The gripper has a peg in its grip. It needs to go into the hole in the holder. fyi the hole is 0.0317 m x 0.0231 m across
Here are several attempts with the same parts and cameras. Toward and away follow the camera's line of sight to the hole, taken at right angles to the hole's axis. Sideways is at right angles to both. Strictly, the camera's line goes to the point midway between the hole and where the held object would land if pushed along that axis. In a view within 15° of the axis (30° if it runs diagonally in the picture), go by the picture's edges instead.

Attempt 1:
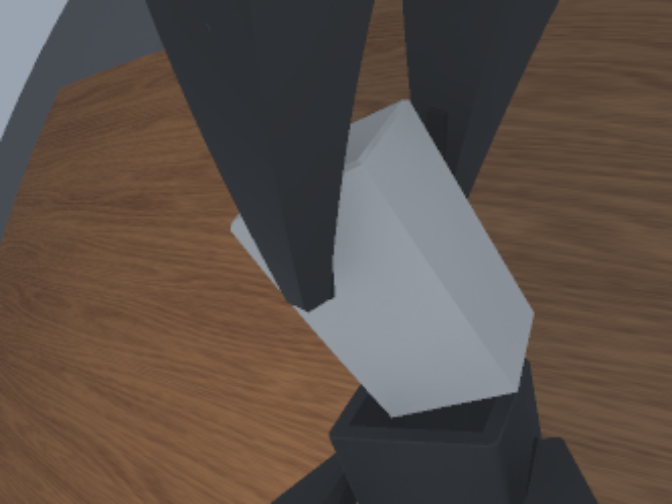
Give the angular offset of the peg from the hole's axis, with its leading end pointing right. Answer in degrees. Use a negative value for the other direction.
+20
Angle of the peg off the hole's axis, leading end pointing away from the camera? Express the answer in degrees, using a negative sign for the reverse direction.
+5
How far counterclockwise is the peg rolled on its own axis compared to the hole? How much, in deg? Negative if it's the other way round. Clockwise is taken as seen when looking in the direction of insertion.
+1
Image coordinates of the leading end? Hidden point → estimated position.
x=464, y=367

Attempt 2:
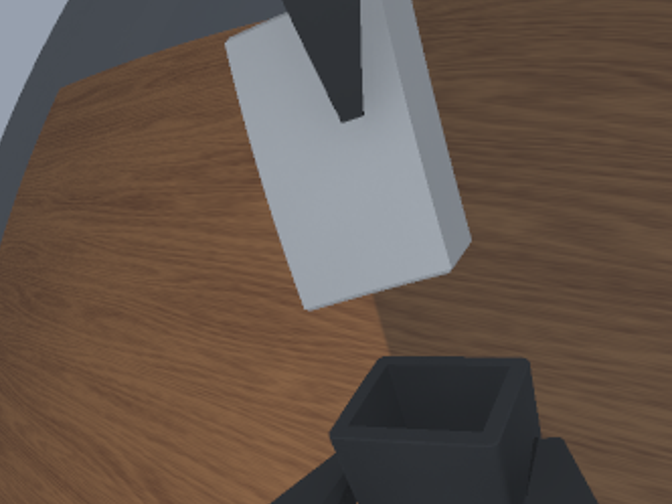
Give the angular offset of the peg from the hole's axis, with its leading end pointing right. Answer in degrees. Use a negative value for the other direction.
+4
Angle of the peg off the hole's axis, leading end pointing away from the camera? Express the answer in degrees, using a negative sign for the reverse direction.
-12
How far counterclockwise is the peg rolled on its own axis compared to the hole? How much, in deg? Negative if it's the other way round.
+11
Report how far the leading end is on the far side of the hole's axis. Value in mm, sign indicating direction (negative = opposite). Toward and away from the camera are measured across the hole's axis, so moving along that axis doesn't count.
+1.5
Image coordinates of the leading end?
x=391, y=276

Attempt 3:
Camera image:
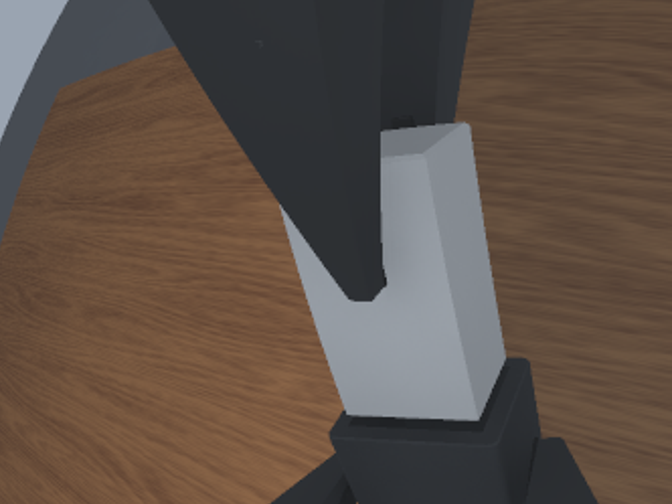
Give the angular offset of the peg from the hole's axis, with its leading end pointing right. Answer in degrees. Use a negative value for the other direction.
0
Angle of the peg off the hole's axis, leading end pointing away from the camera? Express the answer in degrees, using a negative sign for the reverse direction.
0
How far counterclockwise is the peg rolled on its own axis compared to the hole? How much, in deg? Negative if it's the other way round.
0
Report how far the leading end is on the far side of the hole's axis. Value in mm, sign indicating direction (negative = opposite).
0.0
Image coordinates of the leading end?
x=428, y=388

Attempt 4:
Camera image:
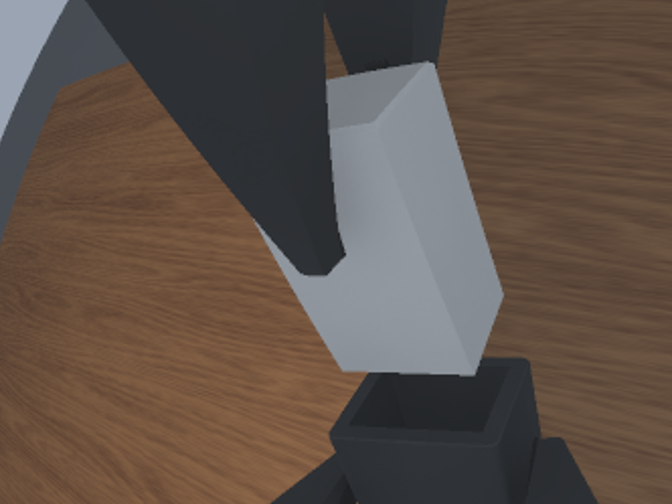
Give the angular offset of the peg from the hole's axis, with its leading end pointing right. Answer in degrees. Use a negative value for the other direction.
+9
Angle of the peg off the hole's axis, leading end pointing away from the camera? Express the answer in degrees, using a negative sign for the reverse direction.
+12
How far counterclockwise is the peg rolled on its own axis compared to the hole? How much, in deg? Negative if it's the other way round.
-3
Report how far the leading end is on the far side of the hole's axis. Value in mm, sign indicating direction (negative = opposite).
+0.7
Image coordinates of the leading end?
x=423, y=334

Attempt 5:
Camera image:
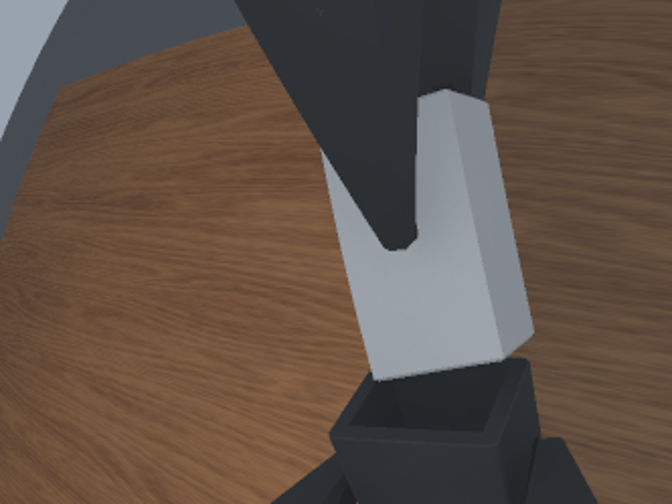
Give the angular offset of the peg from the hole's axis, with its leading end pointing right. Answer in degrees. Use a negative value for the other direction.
0
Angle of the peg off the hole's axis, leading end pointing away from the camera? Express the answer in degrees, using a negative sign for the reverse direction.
-22
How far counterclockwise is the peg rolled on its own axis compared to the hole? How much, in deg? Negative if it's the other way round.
0
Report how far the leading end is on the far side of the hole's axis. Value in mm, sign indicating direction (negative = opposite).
+2.4
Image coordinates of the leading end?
x=456, y=358

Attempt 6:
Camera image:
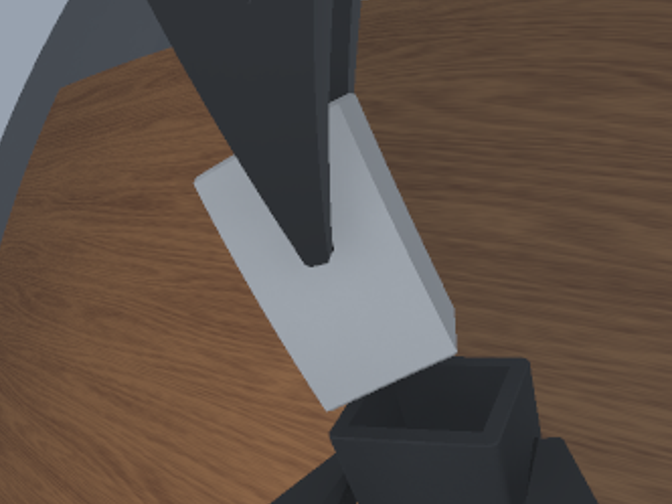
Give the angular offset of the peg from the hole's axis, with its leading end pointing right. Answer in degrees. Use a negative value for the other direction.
+13
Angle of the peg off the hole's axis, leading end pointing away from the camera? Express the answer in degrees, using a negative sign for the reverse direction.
-7
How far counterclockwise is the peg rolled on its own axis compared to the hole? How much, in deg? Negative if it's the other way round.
+22
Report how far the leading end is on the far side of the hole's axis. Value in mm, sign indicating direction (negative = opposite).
+3.5
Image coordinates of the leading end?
x=393, y=360

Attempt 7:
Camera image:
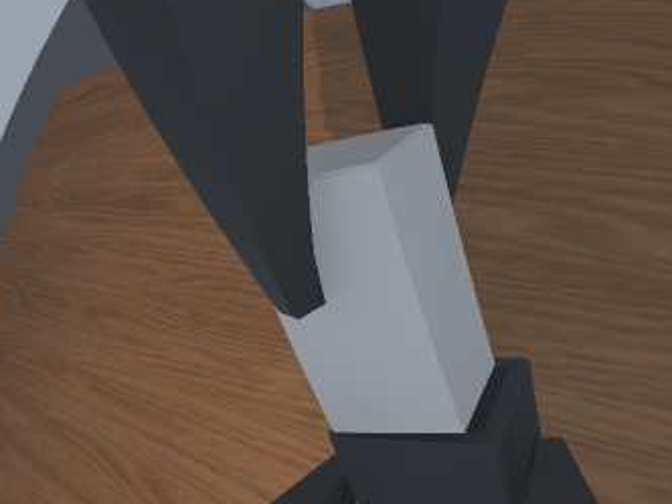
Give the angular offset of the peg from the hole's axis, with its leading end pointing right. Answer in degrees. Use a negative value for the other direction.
+4
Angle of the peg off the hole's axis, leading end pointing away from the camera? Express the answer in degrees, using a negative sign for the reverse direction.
0
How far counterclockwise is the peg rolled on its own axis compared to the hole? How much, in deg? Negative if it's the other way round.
-1
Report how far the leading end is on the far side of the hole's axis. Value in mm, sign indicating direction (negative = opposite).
-4.7
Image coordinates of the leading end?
x=415, y=400

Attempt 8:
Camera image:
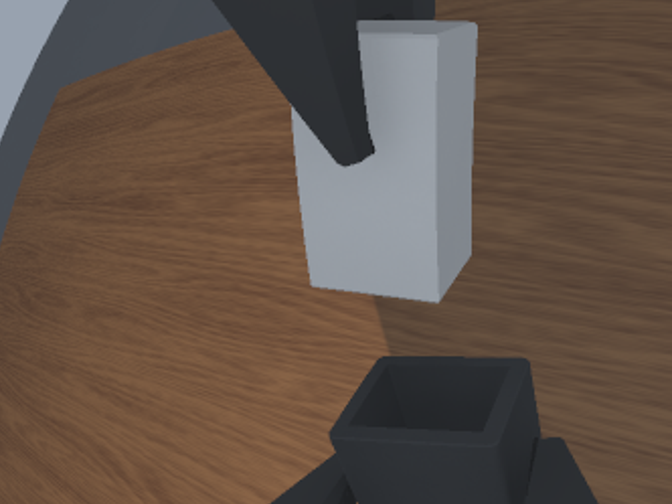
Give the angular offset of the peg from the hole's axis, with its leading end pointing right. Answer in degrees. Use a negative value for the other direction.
-8
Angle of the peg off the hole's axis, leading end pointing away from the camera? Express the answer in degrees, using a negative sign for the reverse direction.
+5
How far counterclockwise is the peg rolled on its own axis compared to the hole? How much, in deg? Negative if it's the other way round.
0
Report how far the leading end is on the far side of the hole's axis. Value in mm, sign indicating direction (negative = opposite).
+17.9
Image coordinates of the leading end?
x=392, y=272
